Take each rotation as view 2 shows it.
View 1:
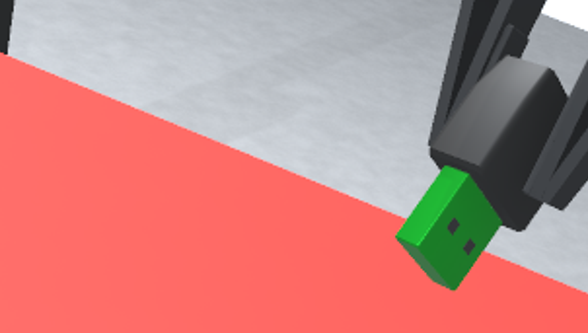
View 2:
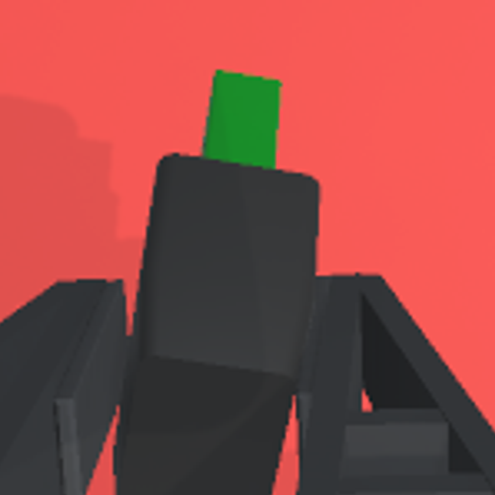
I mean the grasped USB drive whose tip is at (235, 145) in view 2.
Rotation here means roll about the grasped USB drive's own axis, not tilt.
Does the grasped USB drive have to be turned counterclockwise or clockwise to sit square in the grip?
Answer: counterclockwise
